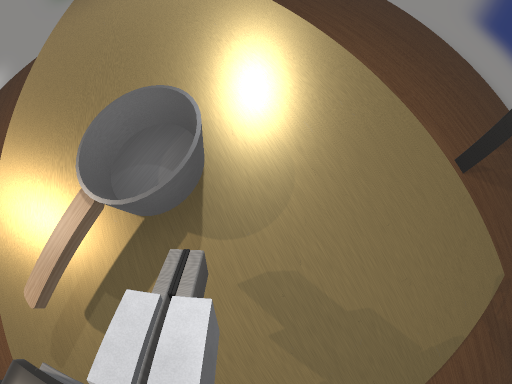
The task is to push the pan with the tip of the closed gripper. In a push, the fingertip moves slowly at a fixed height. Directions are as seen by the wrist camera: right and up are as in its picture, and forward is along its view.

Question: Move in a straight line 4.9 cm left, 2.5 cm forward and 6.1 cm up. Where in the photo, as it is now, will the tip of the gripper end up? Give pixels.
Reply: (139, 170)

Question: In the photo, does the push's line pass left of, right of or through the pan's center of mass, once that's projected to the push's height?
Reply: Through it

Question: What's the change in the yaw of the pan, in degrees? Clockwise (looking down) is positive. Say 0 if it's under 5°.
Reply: 0

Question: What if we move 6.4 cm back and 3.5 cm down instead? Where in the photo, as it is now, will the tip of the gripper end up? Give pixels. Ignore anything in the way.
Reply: (160, 370)

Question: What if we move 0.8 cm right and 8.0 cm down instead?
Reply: (210, 357)

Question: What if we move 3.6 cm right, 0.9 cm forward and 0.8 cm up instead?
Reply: (245, 248)

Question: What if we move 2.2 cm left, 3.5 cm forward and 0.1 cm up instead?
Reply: (176, 246)

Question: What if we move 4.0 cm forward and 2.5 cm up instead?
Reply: (202, 215)

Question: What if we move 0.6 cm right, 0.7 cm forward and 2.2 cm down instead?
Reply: (203, 288)
